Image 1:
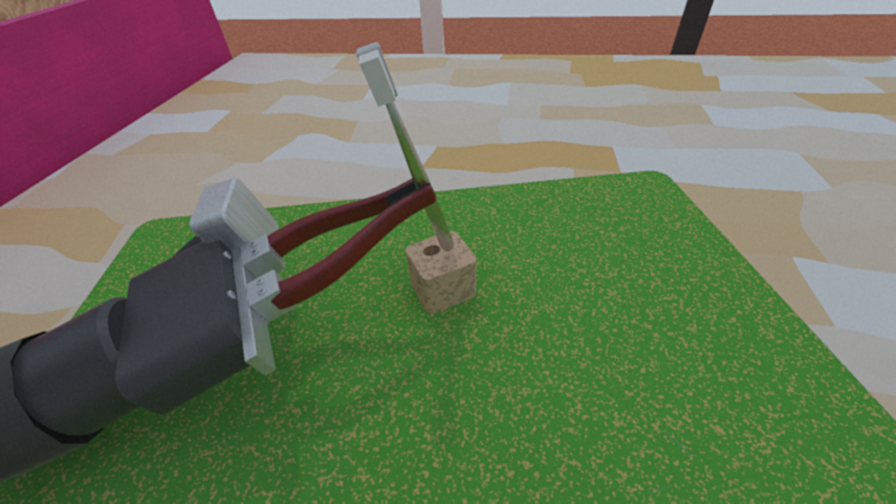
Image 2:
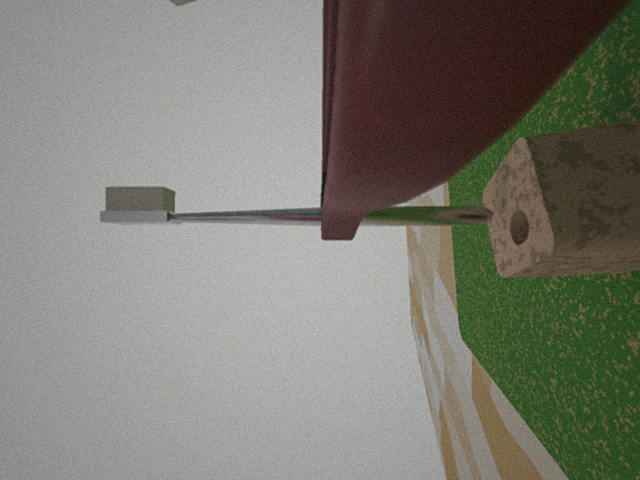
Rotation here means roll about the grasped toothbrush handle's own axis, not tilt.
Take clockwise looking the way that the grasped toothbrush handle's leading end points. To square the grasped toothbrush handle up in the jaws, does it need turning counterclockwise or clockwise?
Counterclockwise
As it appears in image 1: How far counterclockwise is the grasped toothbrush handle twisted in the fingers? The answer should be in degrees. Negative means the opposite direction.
-17
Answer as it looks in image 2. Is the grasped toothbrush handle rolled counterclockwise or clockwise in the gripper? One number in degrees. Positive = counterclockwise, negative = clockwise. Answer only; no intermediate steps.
-17
